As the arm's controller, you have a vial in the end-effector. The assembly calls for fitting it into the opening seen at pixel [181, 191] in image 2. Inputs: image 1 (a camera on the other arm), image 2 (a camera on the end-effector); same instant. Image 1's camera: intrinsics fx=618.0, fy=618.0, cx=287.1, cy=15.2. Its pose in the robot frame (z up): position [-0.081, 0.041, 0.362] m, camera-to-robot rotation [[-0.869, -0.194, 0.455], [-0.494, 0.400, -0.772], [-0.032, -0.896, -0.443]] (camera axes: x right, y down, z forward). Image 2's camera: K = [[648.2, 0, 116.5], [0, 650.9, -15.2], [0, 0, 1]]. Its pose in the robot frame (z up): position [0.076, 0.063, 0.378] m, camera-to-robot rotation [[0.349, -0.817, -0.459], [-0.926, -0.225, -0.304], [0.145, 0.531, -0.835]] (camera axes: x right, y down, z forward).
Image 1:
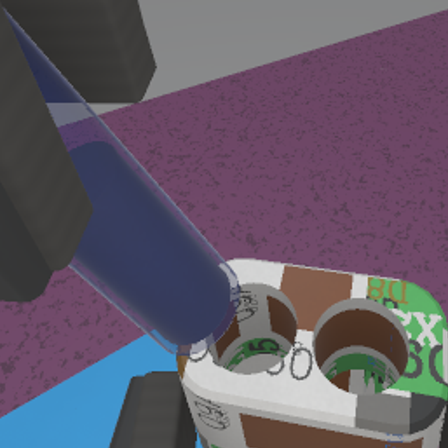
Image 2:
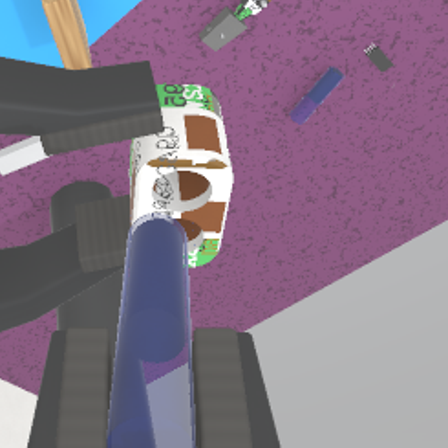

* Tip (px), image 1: (200, 308)
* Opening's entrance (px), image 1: (250, 325)
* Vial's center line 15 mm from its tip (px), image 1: (145, 253)
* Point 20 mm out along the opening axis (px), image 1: (238, 254)
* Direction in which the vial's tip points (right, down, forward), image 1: [0.40, 0.74, 0.54]
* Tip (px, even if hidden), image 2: (157, 237)
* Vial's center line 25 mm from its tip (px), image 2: (155, 313)
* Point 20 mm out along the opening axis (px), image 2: (189, 261)
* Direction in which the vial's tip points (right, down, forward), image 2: [0.08, -0.21, 0.97]
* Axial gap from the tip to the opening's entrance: 16.9 mm
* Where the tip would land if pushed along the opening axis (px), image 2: (154, 179)
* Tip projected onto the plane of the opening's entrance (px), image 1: (214, 367)
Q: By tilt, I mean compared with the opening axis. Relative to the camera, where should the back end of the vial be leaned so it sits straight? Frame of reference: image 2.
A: Away from the camera
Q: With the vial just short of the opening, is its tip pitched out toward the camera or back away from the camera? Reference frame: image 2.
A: Back away from the camera
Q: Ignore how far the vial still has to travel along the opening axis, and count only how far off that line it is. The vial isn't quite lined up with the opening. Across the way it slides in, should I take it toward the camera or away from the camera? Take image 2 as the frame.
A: away
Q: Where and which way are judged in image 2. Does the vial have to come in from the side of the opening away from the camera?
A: No
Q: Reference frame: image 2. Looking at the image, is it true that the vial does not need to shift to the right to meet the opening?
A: No
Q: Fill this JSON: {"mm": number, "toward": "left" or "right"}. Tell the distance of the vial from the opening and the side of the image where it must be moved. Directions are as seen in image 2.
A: {"mm": 6.9, "toward": "right"}
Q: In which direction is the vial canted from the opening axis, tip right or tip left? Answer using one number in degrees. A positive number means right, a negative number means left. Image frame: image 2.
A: 2.6
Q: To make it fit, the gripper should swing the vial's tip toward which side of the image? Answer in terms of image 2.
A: Left
